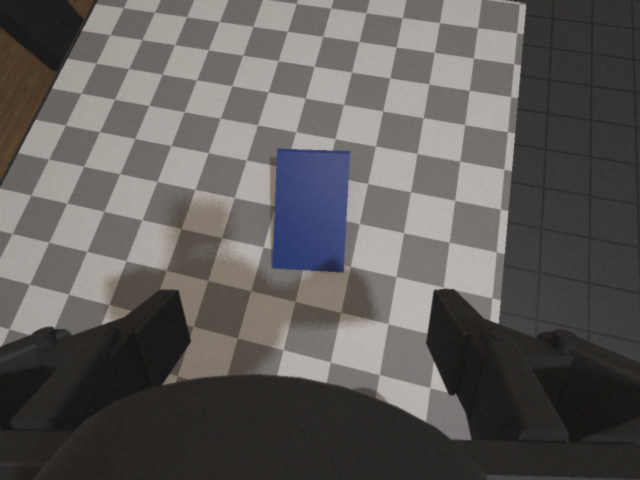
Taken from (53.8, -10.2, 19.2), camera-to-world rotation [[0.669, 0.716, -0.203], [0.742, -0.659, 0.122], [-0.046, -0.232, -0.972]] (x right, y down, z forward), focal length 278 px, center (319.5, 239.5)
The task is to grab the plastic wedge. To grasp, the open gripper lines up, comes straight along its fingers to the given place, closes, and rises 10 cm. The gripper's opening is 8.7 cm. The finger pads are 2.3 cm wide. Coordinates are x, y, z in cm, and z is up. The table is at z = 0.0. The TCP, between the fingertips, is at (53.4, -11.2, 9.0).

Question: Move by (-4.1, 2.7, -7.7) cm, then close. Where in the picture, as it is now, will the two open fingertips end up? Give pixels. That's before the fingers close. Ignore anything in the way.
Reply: (241, 237) and (371, 236)

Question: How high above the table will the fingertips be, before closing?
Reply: 1.3 cm

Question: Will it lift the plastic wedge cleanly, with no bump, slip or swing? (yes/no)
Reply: no

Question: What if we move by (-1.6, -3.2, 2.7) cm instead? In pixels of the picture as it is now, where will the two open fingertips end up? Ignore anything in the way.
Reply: (3, 356) and (330, 359)

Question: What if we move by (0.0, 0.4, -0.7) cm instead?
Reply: (201, 309) and (429, 309)

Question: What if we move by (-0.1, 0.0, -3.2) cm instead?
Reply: (219, 312) and (404, 312)

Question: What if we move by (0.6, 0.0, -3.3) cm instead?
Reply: (228, 323) and (414, 324)
